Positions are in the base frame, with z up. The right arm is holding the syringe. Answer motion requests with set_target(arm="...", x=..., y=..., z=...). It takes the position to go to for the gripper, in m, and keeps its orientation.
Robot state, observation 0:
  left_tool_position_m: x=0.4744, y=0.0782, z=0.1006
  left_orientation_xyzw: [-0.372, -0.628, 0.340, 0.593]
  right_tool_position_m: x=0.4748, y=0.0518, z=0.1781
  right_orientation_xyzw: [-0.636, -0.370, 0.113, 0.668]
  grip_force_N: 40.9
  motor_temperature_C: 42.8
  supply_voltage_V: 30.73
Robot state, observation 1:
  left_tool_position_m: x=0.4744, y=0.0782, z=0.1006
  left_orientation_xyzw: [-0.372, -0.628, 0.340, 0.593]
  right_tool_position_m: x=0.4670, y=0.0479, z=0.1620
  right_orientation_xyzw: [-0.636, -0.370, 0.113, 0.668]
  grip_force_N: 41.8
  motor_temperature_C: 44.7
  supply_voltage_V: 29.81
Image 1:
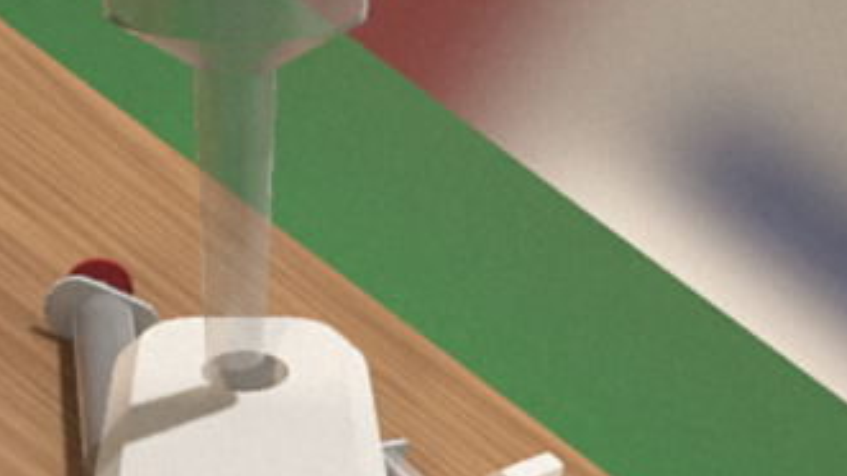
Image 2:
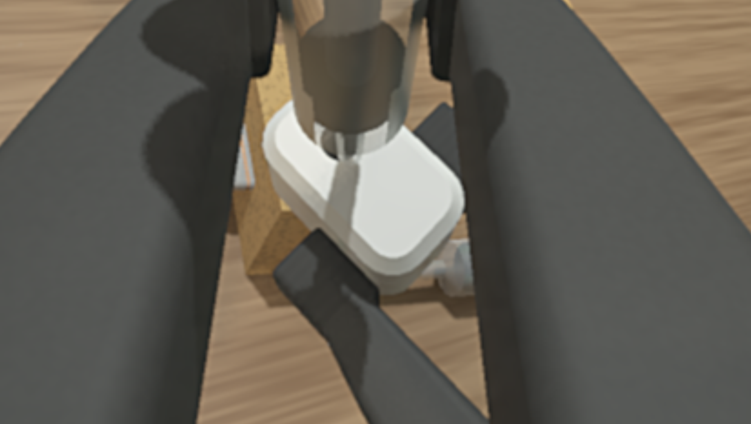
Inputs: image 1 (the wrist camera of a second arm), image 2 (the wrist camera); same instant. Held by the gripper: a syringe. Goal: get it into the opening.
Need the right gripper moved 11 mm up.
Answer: set_target(arm="right", x=0.4670, y=0.0479, z=0.1730)
